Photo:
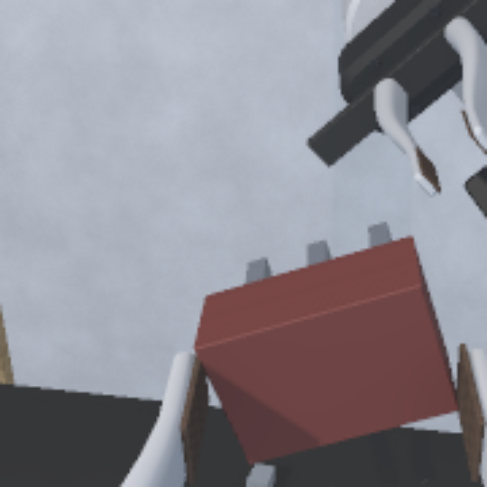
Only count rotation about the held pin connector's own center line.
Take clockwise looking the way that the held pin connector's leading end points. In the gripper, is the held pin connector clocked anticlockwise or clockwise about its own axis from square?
Anticlockwise
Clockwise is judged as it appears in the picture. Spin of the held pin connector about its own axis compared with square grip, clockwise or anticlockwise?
Anticlockwise
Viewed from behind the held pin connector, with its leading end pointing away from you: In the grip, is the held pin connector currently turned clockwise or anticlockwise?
Anticlockwise
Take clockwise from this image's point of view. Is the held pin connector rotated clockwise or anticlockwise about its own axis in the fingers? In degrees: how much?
Anticlockwise, 17°
